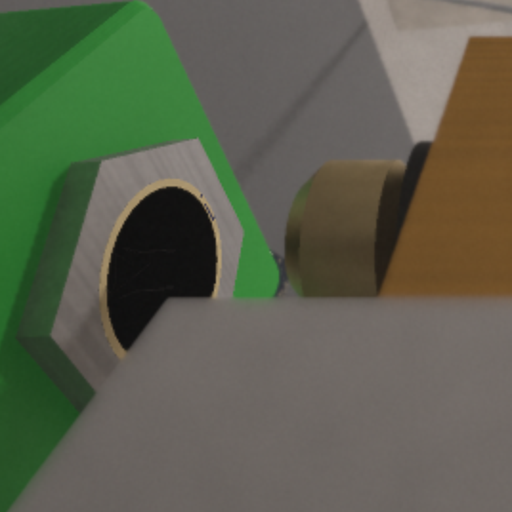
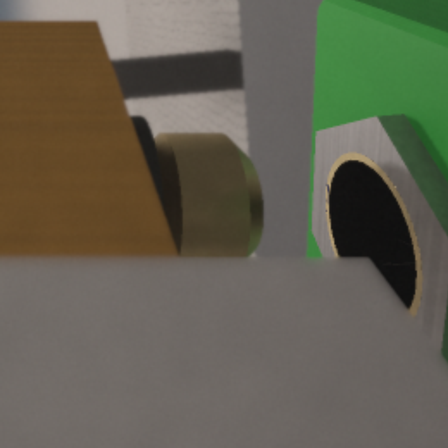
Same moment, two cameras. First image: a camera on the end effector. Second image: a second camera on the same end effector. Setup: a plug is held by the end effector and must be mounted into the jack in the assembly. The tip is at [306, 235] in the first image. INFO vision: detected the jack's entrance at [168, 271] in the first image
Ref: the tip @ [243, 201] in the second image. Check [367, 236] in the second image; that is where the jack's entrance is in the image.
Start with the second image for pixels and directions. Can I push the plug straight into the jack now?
No. Tilt the plug's back end 4° toward the bottom of the picture and 3° further from the camera, pivoting on its tip. Move the plug 5.7 mm toward the bottom of the picture and 4.1 mm nearer to the camera. Then push it straight in.
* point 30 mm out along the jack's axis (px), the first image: [425, 253]
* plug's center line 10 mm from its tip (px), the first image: [386, 235]
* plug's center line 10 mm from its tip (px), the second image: [171, 201]
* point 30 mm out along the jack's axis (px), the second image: [132, 255]
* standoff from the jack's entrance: 13.3 mm
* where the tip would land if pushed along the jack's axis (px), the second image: [341, 193]
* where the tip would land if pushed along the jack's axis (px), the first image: [202, 243]
